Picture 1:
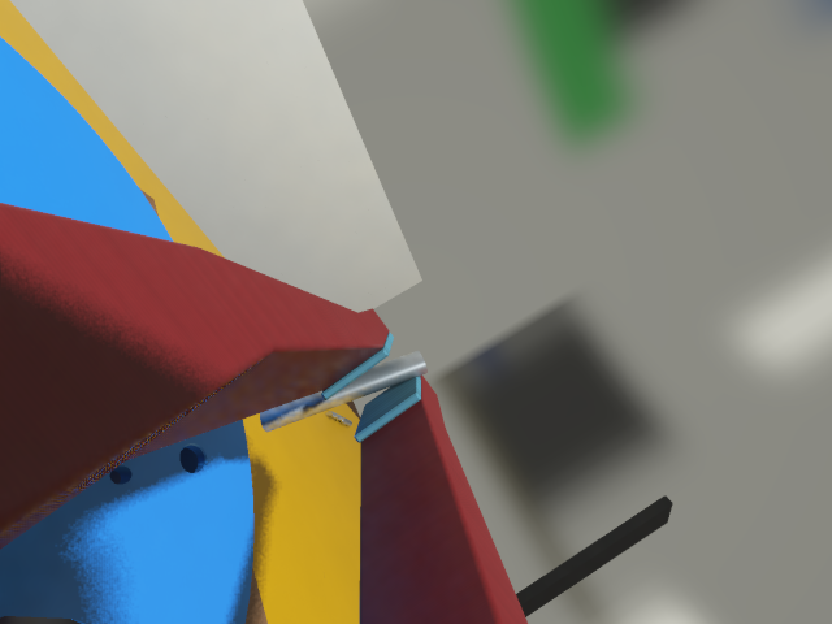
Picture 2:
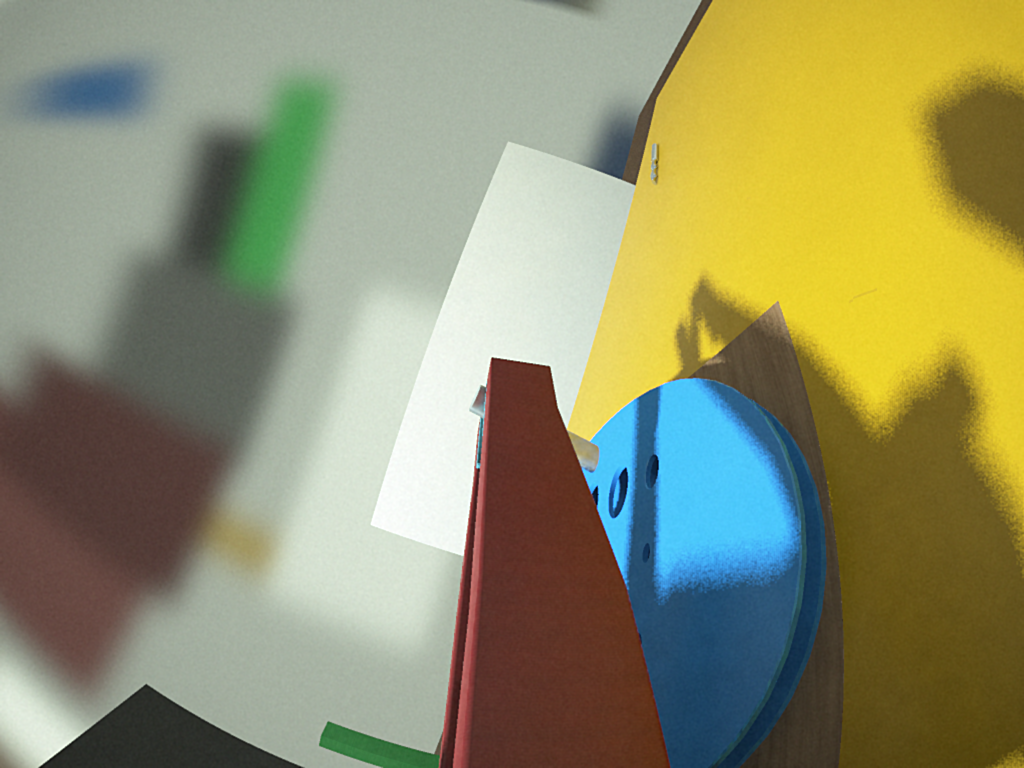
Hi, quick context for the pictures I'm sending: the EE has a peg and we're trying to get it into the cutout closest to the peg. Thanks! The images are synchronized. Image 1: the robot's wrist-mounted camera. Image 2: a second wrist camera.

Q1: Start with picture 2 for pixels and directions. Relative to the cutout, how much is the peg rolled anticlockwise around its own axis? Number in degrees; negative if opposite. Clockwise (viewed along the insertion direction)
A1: 17
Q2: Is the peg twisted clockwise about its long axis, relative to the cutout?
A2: no
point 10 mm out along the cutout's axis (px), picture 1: [230, 445]
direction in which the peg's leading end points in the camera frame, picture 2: [0.87, 0.47, 0.15]
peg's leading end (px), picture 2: [594, 458]
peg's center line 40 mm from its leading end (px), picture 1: [410, 366]
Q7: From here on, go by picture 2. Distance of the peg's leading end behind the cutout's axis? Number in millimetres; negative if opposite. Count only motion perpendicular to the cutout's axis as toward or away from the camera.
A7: 1
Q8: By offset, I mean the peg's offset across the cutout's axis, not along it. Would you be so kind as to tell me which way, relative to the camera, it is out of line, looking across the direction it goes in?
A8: Away from the camera
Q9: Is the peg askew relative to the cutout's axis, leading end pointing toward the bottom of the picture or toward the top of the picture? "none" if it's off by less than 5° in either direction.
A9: none
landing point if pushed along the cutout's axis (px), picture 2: [645, 481]
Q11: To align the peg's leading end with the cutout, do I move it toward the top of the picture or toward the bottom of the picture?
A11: up
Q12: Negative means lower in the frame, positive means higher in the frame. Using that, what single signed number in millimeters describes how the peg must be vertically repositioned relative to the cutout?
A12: +4 mm
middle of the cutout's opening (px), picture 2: [651, 470]
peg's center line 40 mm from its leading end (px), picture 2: [485, 402]
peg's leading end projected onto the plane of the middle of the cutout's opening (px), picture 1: [185, 448]
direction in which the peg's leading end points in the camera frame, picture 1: [-0.94, 0.33, -0.12]
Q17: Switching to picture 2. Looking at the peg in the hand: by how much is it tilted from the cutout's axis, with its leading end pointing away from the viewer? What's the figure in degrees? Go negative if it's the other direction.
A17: -3
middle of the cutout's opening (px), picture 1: [194, 458]
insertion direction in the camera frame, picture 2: [0.89, 0.42, 0.19]
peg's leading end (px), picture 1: [266, 418]
